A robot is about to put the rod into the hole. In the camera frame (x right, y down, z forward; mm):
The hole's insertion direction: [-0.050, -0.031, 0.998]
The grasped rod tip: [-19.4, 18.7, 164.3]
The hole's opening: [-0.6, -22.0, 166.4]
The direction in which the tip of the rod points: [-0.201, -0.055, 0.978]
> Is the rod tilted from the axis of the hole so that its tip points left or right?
left
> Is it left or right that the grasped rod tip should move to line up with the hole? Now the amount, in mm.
19.0 mm right
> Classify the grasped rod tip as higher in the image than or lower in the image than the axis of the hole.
lower
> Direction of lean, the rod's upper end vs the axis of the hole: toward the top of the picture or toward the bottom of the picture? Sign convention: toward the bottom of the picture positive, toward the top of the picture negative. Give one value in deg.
1
